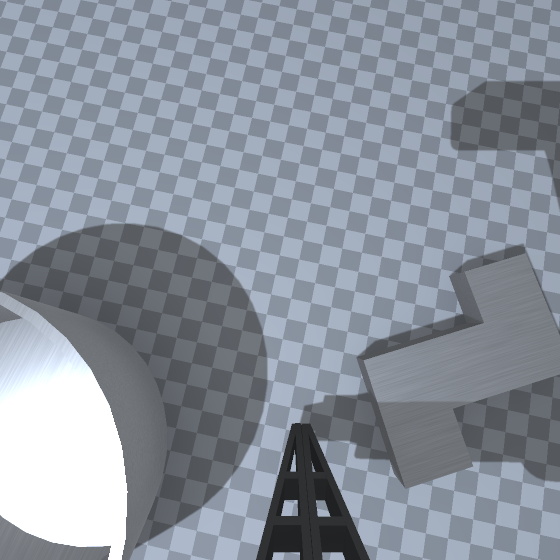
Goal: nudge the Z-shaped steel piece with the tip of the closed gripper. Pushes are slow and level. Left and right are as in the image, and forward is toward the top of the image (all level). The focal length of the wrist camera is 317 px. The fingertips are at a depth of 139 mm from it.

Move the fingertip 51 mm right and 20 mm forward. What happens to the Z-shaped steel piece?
It slides along with almost no turn.

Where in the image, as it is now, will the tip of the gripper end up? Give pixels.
(414, 382)

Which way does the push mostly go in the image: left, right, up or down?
right

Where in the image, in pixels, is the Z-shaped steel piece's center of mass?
(460, 363)
